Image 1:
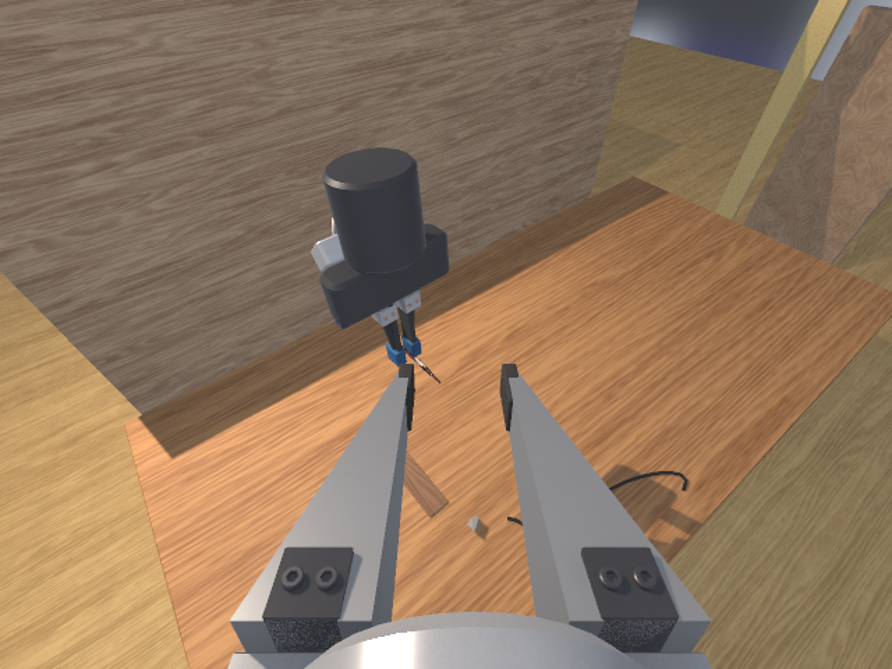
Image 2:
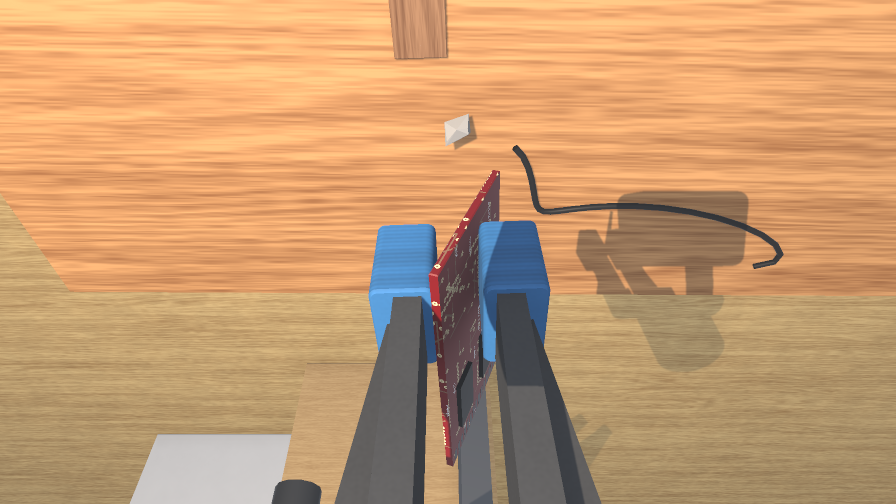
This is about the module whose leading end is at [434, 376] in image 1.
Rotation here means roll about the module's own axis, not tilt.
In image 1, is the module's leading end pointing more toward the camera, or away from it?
Toward
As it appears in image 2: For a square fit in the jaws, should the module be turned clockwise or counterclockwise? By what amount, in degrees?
22° counterclockwise
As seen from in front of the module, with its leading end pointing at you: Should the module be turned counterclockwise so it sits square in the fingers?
No
